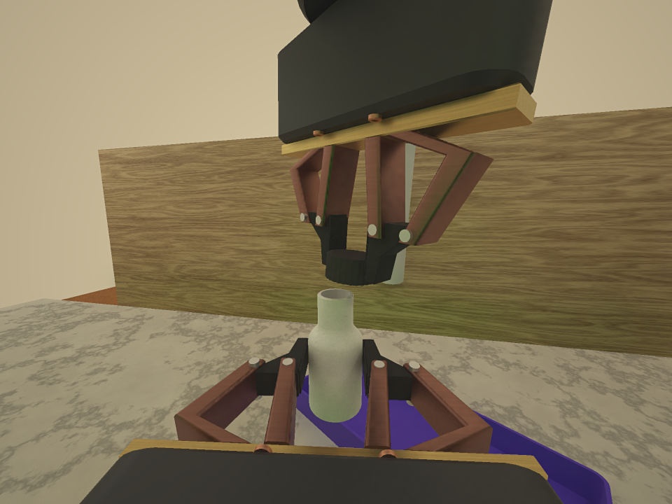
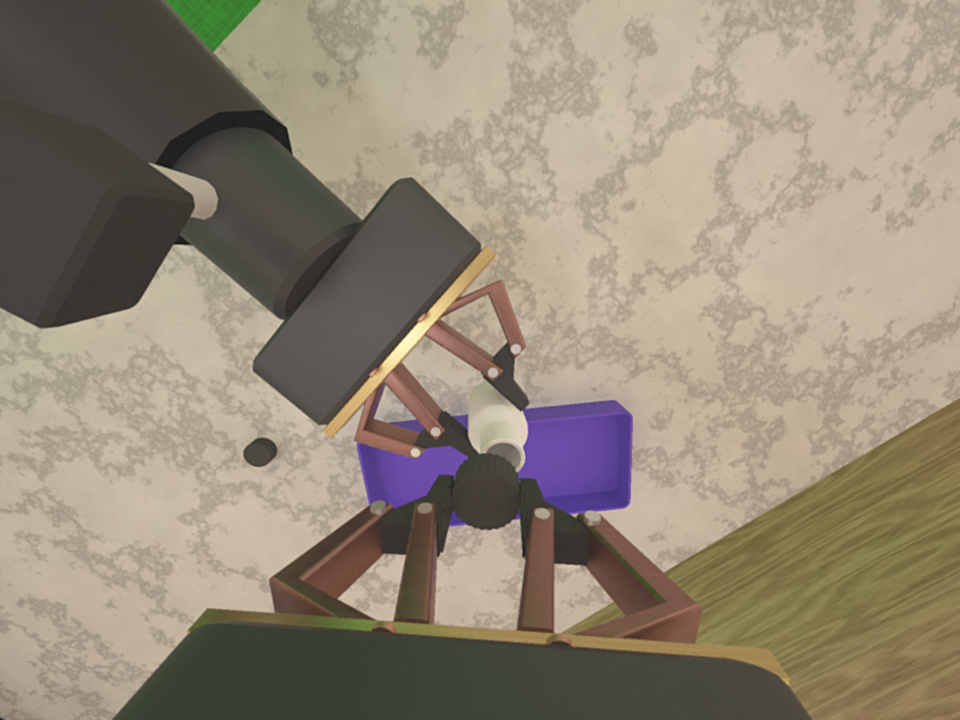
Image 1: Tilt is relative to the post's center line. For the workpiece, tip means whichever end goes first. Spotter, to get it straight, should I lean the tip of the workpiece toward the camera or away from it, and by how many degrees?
Toward the camera, 2°
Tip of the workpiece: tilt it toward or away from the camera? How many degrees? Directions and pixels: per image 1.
Toward, 2°
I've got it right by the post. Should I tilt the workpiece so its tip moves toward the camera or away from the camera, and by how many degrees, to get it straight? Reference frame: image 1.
Tip toward the camera, 2°
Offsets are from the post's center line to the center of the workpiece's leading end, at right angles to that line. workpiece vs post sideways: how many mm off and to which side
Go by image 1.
7.5 mm, right
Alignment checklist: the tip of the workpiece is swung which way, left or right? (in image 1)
left
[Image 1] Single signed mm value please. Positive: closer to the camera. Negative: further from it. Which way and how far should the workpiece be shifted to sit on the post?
-2.5
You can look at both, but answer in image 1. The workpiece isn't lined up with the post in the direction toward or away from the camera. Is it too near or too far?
Too near
